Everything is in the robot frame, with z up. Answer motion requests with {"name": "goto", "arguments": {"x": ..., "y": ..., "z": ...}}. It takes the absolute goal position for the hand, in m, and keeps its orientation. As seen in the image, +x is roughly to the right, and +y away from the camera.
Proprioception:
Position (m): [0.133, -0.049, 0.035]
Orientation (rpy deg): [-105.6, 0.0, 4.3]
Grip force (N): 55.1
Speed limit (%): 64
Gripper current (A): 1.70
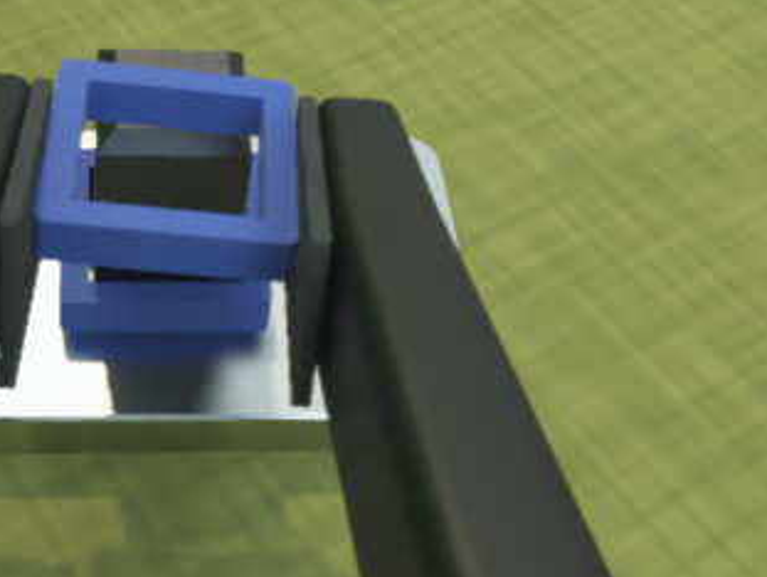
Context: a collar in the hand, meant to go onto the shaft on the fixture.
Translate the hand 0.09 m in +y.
{"name": "goto", "arguments": {"x": 0.133, "y": 0.041, "z": 0.035}}
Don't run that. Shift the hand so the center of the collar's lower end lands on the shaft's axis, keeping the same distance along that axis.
{"name": "goto", "arguments": {"x": 0.132, "y": -0.032, "z": 0.035}}
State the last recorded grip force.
55.1 N
